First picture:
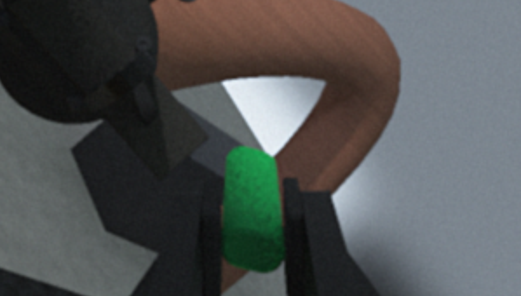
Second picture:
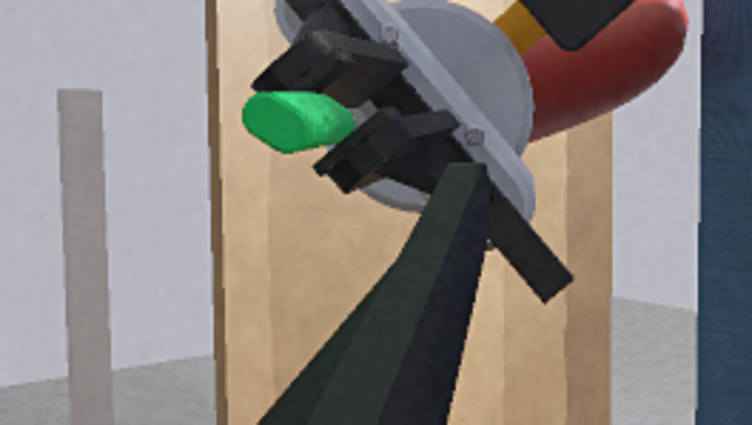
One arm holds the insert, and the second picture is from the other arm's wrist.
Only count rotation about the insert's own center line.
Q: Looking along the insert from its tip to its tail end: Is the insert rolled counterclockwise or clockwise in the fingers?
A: Counterclockwise

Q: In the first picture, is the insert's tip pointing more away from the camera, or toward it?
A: Away

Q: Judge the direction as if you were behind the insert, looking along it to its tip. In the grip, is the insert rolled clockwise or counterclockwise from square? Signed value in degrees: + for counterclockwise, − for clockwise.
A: -17

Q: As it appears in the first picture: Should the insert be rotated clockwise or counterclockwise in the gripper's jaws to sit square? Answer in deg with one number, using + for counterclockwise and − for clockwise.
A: 17

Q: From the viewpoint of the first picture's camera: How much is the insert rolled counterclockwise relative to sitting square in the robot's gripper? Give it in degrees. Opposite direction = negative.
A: -17
